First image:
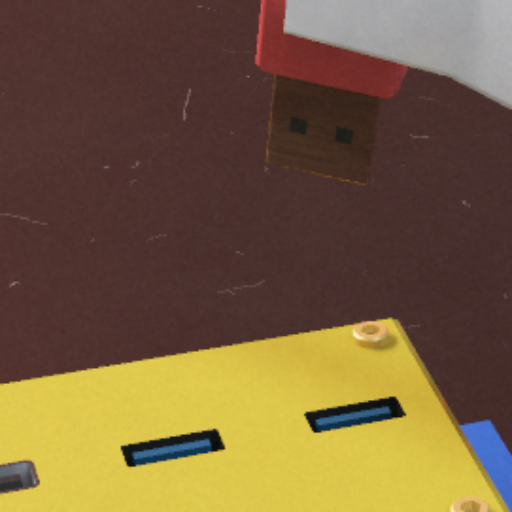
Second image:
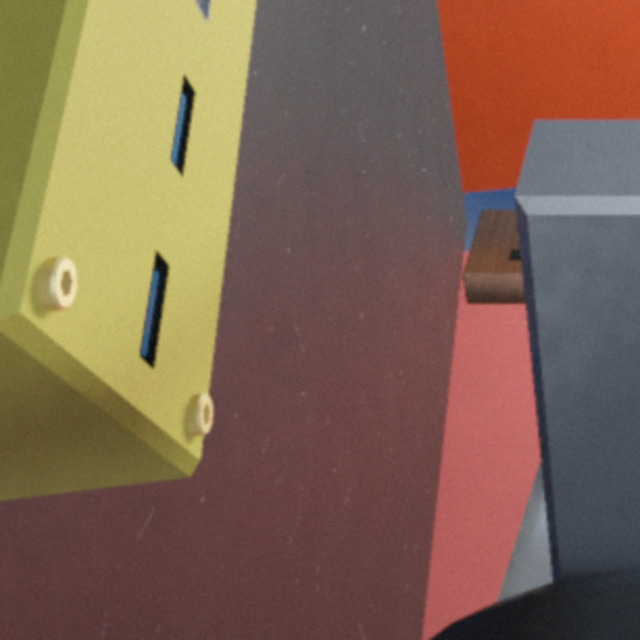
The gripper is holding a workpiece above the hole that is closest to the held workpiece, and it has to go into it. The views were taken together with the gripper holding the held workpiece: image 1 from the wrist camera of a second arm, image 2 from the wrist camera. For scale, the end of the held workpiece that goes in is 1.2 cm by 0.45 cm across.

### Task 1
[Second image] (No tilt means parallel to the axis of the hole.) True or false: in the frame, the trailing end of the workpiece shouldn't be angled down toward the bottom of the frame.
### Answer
True
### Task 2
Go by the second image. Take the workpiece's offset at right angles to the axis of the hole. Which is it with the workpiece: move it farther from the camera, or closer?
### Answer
Move it closer to the camera, 2.2 mm.
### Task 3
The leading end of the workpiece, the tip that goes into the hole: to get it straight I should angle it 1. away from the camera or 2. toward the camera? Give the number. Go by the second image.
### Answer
2
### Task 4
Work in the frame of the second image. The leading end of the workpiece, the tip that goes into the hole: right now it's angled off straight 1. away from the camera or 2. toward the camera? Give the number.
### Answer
1
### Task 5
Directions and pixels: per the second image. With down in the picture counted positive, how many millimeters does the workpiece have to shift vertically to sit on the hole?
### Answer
2.2 mm
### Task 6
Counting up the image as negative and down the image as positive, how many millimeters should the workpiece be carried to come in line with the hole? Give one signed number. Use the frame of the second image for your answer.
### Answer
+2.2 mm
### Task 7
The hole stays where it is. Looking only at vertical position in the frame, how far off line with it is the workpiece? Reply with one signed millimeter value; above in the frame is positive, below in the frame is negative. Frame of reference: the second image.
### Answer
+2.2 mm
